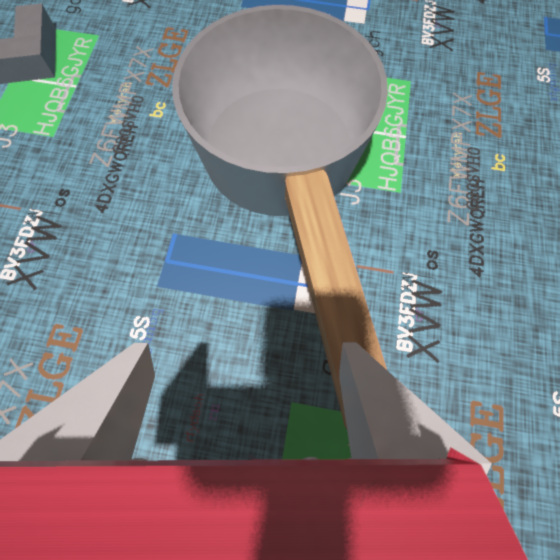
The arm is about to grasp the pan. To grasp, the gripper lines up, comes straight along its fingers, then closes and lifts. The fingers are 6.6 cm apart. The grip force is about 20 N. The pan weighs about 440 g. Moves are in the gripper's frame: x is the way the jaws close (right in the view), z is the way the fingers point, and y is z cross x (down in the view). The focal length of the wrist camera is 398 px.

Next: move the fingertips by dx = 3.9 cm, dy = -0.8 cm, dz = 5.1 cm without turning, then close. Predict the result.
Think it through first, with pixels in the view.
Open fingertips: [266, 268] and [411, 268]
Their height above the table: 6.1 cm
Way in: clear.
Between the pads: nothing. They close 0.2 cm to the side of it.
Answer: The fingers miss it, and close on air.

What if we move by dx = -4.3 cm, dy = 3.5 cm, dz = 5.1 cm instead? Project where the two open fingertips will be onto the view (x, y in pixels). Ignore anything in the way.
[104, 343] and [235, 343]

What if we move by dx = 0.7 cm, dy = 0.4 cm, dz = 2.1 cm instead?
[186, 330] and [351, 330]
